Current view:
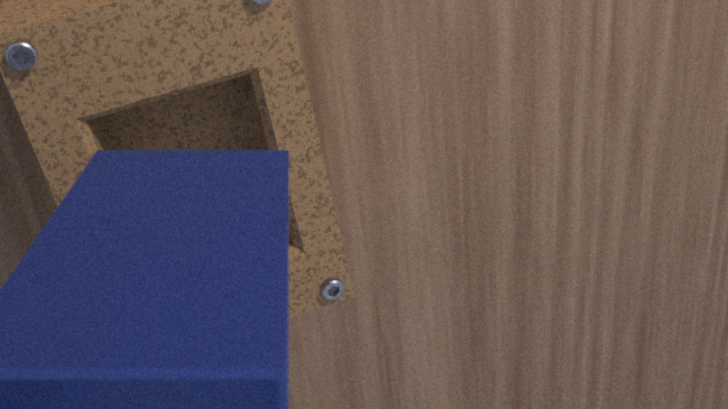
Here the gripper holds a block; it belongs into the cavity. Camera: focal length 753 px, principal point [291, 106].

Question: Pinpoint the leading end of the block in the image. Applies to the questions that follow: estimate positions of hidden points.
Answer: [198, 262]
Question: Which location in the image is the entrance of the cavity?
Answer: [198, 192]
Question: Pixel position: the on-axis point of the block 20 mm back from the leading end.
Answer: [184, 321]
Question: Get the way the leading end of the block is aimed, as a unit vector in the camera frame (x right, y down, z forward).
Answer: [0.00, -0.30, 0.95]
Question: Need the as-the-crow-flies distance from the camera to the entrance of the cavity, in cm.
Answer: 18.5 cm
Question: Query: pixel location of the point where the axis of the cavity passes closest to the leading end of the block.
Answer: [218, 283]
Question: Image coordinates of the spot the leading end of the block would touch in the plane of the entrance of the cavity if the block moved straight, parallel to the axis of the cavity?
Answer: [181, 173]
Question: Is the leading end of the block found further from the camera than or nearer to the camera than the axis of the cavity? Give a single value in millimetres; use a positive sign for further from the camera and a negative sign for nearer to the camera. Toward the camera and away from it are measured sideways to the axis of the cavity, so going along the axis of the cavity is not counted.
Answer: -6.0
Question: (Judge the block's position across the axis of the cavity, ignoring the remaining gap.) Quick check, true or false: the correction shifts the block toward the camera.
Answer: False
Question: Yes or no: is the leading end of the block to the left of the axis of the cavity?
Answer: Yes
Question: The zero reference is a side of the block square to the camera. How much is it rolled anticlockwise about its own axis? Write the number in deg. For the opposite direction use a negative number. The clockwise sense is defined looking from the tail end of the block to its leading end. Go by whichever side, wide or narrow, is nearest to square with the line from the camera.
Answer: 14
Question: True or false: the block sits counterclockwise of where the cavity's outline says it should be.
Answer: False.
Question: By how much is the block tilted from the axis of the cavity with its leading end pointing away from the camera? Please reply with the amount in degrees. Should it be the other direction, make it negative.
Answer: 8
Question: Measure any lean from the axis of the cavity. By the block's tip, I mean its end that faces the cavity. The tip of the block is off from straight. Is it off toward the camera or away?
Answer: away
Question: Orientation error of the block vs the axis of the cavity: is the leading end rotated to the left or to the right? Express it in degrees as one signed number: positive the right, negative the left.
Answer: 12
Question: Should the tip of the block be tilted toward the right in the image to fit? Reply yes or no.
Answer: no
